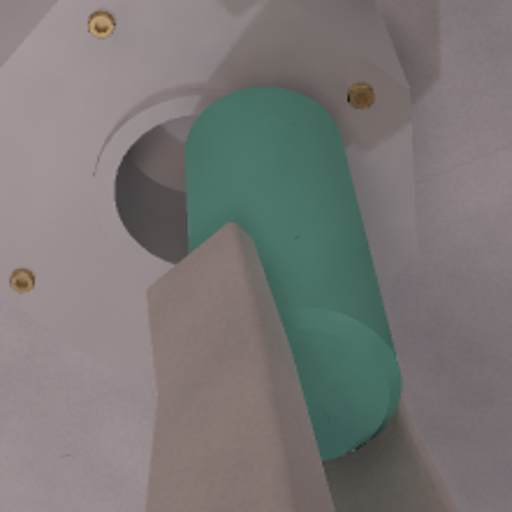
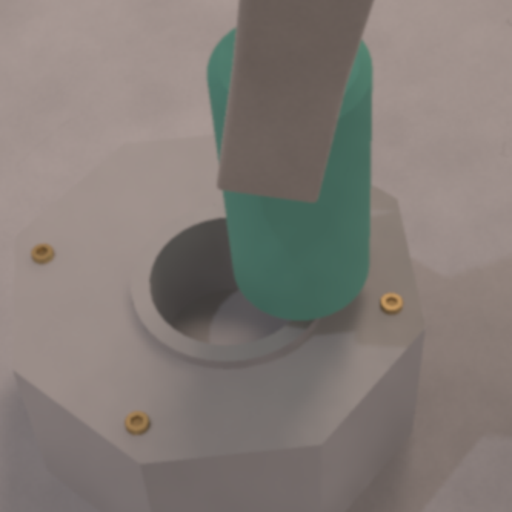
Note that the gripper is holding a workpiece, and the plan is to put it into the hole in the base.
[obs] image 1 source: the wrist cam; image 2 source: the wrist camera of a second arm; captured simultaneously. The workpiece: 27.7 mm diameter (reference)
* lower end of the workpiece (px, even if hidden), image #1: (262, 148)
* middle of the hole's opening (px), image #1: (204, 193)
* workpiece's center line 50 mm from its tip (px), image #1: (291, 345)
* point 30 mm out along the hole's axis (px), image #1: (210, 295)
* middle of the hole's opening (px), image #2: (229, 278)
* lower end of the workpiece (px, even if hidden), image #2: (301, 268)
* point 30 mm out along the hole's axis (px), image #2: (221, 182)
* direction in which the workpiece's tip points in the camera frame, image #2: [0.05, 0.57, 0.82]
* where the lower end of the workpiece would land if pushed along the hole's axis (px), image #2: (301, 274)
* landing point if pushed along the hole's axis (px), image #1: (261, 142)

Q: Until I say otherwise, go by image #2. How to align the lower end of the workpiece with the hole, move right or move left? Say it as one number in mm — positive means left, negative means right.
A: 14.8

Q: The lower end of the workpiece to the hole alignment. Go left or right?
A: left

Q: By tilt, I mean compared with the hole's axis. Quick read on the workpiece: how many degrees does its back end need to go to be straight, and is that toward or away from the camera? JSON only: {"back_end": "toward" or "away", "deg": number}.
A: {"back_end": "away", "deg": 2}

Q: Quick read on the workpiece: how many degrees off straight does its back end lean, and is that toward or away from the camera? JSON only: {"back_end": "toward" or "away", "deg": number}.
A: {"back_end": "toward", "deg": 2}

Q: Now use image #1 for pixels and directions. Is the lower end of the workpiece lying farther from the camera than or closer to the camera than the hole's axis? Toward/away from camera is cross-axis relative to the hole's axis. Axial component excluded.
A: closer
